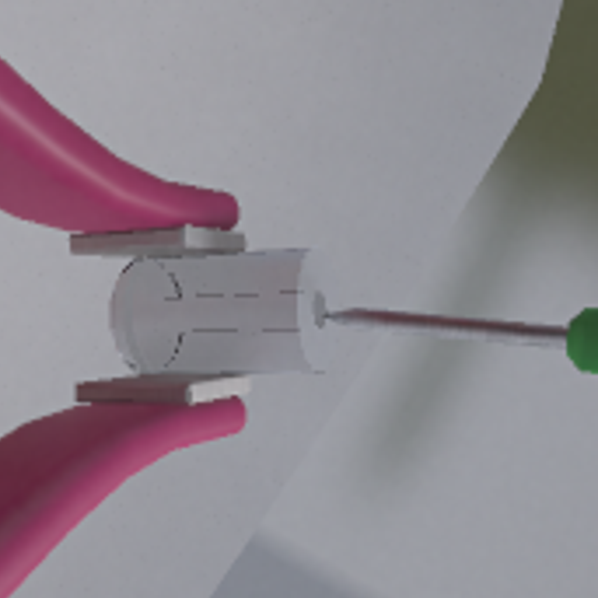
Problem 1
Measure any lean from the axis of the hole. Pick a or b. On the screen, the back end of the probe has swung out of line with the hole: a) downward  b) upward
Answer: a
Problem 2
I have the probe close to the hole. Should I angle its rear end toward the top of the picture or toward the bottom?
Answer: Top
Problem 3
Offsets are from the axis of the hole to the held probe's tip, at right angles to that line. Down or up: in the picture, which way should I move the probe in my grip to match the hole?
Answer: up
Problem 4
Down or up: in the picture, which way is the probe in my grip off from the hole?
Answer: down
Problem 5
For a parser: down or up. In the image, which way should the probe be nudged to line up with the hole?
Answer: up
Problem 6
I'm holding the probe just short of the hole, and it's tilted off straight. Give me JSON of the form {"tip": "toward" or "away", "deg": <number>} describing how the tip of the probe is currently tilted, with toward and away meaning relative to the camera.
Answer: {"tip": "toward", "deg": 4}
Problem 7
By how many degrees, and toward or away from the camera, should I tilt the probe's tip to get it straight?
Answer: 4 degrees, away from the camera.
